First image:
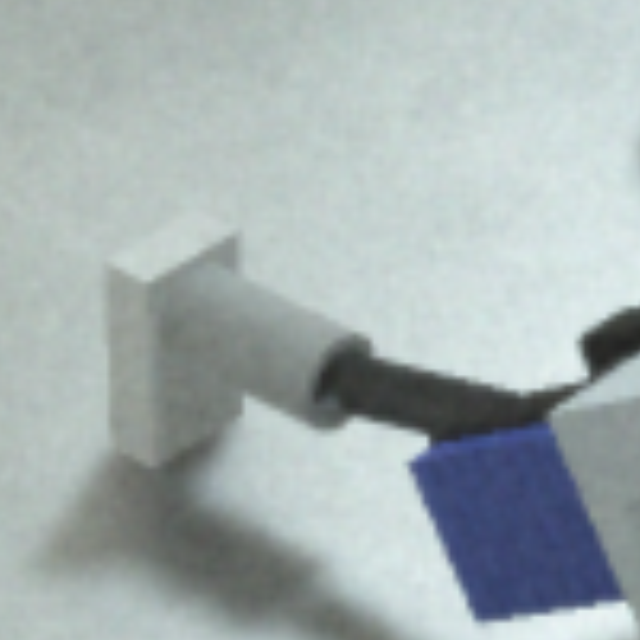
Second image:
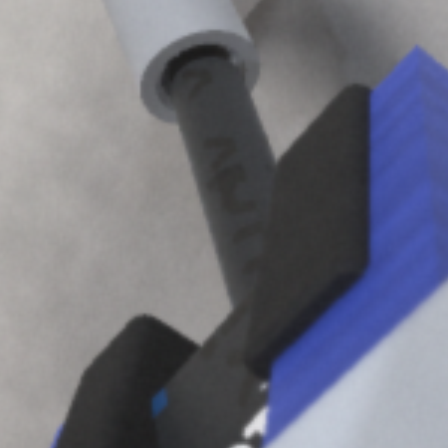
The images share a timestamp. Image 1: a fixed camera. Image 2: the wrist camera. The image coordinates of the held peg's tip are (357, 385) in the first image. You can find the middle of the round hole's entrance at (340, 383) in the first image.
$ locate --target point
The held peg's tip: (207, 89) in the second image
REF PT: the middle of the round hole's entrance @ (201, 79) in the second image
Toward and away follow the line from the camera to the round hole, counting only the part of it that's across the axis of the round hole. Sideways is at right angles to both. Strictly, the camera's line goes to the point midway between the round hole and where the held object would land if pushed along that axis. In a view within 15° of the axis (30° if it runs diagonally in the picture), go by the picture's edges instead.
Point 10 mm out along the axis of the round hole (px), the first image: (403, 414)
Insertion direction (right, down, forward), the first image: [-0.79, -0.31, 0.53]
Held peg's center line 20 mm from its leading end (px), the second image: (253, 223)
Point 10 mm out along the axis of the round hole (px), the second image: (233, 149)
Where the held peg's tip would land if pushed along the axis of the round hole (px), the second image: (201, 74)
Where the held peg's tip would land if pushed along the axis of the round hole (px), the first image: (343, 378)
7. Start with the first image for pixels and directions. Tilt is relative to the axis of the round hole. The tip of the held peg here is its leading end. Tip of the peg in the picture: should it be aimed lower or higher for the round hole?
higher
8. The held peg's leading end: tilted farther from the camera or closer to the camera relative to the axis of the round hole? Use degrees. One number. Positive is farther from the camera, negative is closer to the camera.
5
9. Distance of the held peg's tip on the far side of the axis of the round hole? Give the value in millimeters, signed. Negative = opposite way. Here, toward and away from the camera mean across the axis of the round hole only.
0.1
